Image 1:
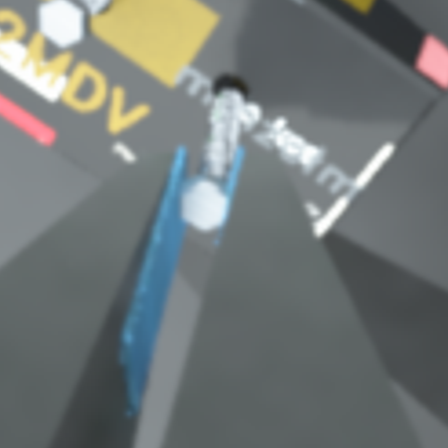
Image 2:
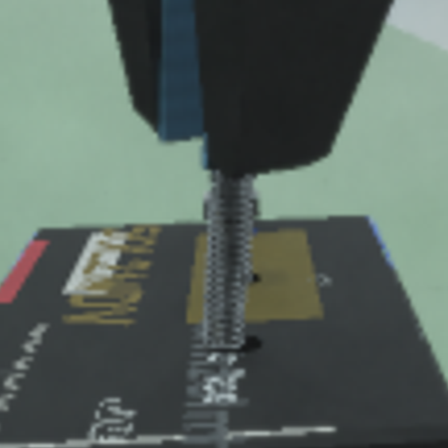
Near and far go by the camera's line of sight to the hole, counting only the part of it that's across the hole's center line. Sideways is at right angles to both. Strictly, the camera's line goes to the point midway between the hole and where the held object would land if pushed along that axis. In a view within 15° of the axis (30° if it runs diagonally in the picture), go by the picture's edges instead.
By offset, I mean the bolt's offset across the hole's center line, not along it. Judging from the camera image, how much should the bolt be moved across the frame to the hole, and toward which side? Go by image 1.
1 mm toward the left
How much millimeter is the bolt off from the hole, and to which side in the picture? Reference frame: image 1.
1 mm to the right
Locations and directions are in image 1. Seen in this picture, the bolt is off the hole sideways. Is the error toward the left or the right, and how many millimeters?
Toward the right, 1 mm
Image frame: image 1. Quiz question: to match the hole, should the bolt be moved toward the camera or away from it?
Toward it
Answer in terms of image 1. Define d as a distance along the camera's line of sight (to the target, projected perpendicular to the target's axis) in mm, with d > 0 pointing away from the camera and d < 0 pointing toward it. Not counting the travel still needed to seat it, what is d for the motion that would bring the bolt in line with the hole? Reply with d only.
-1
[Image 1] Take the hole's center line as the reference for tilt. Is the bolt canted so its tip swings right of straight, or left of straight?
Left
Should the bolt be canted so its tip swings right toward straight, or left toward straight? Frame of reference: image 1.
Right
